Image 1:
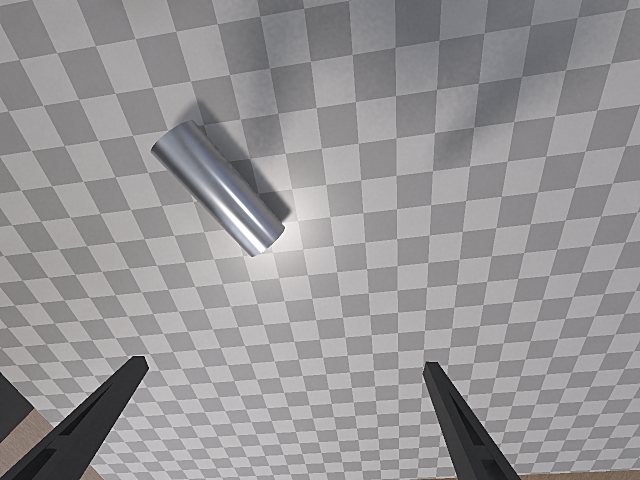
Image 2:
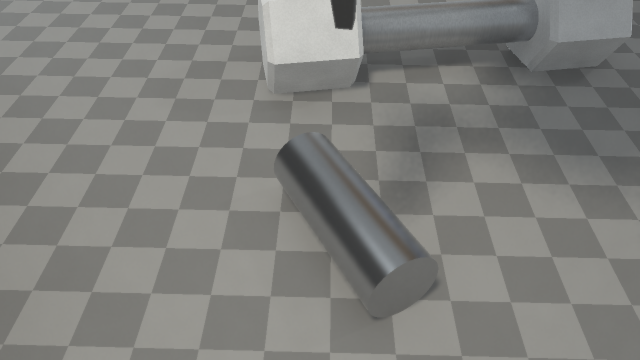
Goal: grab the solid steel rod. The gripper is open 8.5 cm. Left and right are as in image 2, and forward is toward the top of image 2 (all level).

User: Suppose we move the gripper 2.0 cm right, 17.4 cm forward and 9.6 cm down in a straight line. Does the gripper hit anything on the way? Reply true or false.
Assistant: true
